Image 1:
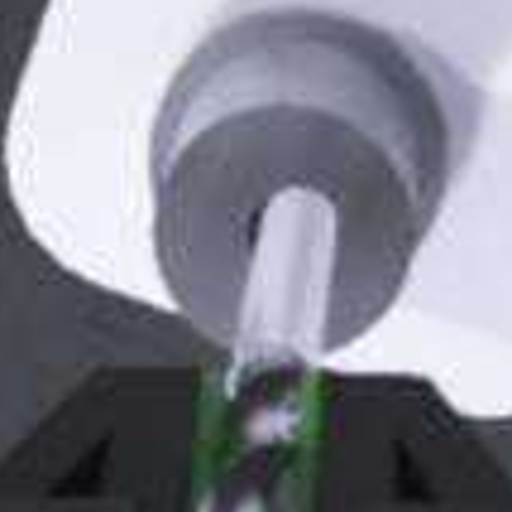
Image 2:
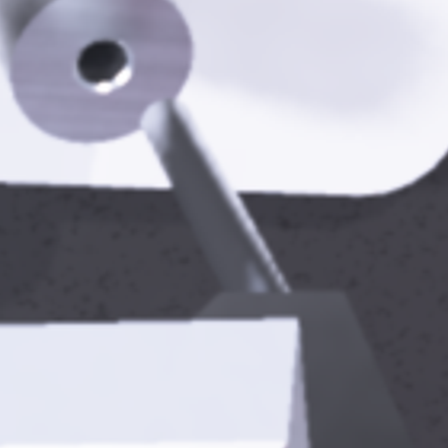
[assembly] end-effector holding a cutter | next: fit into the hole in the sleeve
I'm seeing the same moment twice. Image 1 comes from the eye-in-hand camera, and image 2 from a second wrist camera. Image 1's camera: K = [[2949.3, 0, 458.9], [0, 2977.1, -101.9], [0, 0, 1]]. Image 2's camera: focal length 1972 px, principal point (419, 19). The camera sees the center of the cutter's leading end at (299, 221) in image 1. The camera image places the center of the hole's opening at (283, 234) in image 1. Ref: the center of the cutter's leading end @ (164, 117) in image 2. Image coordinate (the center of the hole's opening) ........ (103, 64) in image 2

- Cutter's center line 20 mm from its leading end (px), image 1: (281, 327)
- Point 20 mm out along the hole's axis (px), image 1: (262, 336)
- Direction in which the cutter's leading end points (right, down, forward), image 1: [-0.01, -0.16, 0.99]
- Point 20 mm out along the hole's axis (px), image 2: (165, 190)
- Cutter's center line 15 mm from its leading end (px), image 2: (217, 217)
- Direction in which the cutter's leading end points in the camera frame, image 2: [-0.37, -0.48, 0.80]
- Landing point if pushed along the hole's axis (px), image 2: (139, 70)
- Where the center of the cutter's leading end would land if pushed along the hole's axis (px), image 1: (306, 185)
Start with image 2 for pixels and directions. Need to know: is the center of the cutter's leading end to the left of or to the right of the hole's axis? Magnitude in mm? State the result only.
3 mm right
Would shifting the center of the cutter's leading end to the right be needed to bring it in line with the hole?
No
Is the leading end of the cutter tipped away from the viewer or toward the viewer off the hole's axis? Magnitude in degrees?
0°
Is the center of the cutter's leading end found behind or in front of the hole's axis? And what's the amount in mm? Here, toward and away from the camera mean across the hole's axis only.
2 mm behind
